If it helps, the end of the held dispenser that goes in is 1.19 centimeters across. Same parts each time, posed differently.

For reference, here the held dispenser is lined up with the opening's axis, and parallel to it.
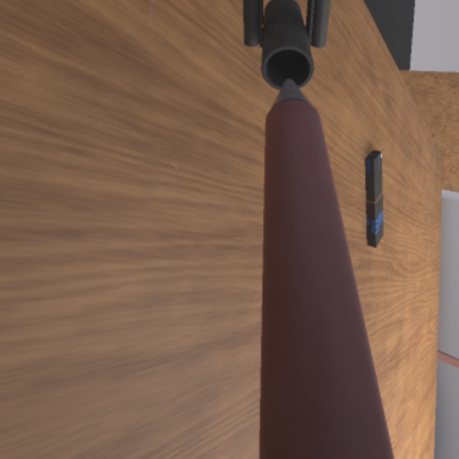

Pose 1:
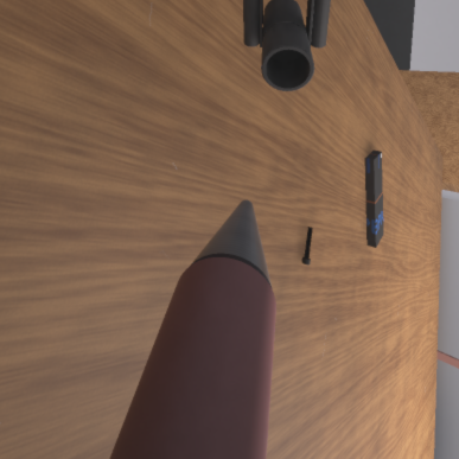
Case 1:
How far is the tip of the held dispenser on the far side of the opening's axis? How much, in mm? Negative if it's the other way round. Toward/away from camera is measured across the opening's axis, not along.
+0.9
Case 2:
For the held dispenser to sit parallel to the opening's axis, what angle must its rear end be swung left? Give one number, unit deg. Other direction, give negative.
-5

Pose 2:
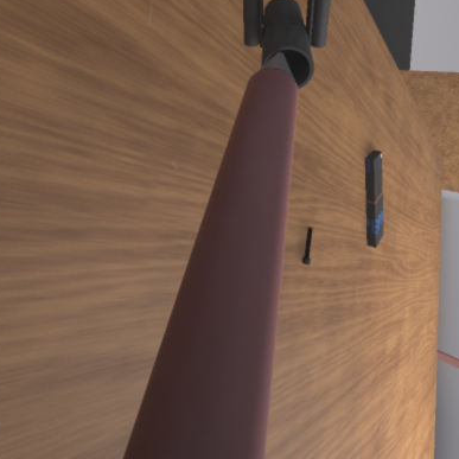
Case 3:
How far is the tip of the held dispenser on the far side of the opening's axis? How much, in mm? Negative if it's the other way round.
-4.8
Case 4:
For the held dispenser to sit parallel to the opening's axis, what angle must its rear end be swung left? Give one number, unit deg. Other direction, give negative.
-8

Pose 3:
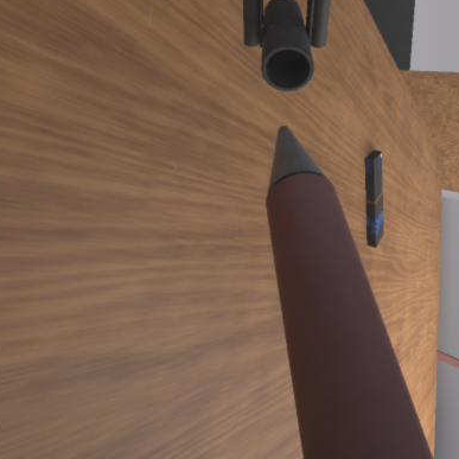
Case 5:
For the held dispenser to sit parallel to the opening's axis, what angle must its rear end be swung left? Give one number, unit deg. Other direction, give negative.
+8

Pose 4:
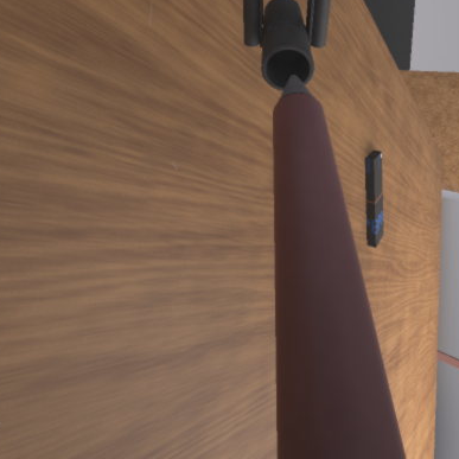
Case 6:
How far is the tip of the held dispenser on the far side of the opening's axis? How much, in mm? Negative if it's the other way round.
+2.7
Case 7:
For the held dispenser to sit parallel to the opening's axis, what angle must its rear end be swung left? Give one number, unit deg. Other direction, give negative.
0

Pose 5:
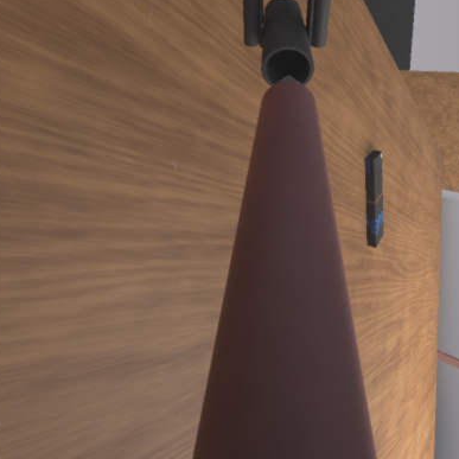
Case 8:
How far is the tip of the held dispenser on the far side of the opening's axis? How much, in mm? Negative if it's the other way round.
0.0
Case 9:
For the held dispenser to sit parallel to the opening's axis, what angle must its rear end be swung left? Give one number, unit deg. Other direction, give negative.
-2
